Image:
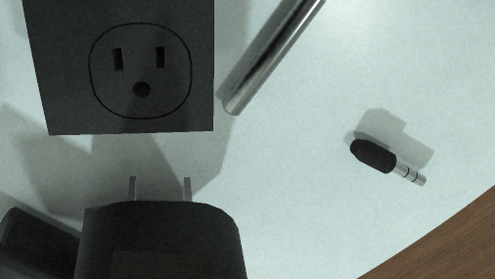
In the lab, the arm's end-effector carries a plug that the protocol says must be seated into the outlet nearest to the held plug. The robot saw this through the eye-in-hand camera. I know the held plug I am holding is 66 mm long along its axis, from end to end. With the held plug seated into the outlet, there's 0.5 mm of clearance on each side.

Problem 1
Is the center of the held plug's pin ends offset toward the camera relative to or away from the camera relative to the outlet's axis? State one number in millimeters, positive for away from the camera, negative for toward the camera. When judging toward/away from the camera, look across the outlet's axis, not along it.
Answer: 11.1

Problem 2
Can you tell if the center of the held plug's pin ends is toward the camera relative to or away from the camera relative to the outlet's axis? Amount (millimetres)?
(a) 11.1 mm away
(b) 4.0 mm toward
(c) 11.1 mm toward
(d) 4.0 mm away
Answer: a

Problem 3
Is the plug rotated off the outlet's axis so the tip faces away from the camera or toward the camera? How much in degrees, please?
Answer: 3 degrees away

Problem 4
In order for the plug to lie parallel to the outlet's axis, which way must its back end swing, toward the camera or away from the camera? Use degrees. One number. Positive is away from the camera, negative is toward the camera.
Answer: 3

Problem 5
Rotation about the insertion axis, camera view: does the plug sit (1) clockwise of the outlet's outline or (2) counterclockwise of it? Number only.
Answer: 1

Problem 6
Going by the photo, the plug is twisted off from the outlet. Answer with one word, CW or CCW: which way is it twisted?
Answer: CW

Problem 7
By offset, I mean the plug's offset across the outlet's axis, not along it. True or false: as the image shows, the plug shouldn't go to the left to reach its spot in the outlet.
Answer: False

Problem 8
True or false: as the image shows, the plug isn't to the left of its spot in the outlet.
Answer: True

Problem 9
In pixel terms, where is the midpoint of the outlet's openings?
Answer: (140, 73)

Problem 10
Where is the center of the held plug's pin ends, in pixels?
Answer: (159, 201)

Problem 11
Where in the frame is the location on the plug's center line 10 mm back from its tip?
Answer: (159, 230)

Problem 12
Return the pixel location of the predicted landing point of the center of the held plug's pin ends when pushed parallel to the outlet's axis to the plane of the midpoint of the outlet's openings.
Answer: (161, 105)

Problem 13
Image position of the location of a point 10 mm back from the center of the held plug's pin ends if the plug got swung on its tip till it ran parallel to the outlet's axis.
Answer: (158, 232)
